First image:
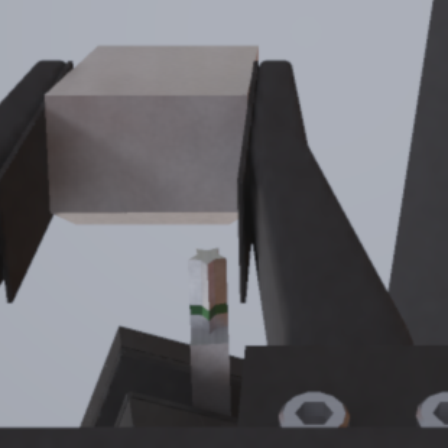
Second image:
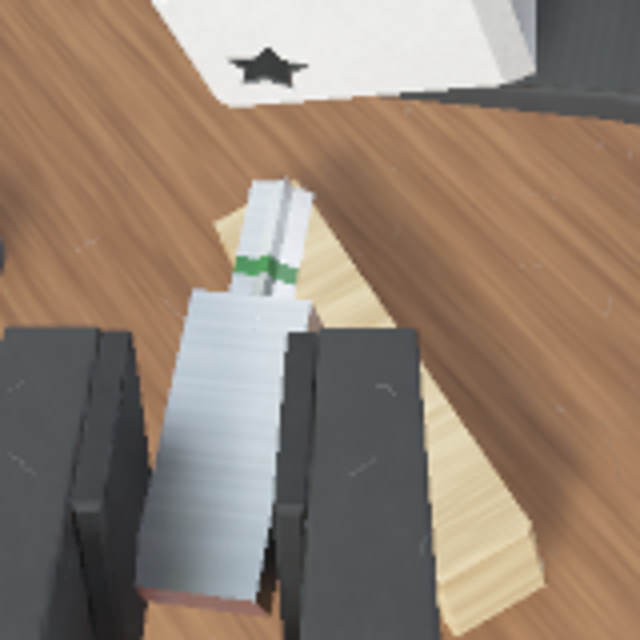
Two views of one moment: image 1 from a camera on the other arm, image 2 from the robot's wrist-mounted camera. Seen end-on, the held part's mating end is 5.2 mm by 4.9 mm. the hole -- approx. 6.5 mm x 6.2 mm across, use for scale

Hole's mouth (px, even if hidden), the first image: (196, 172)
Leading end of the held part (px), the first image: (207, 255)
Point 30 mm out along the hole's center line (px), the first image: (200, 378)
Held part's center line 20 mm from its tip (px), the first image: (211, 383)
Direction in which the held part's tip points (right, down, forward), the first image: [0.00, -0.96, -0.28]
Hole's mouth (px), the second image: (268, 69)
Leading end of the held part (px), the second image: (282, 190)
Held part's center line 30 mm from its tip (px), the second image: (210, 547)
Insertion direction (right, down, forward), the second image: [0.06, -0.87, 0.50]
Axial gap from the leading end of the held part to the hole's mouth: 0.0111 m
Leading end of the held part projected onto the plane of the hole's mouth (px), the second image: (292, 75)
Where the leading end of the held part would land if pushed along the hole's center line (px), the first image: (205, 176)
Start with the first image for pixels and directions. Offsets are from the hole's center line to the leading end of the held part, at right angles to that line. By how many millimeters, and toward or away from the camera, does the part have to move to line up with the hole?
1.9 mm away from the camera.
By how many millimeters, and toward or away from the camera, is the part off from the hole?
1.9 mm toward the camera.
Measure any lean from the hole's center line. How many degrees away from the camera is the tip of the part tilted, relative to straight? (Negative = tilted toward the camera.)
-6.1°
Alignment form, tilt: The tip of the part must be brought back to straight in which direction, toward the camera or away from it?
The tip must be brought back 6.1° away from the camera.
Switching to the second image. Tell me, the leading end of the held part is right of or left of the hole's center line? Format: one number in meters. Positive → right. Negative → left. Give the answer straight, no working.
0.0021
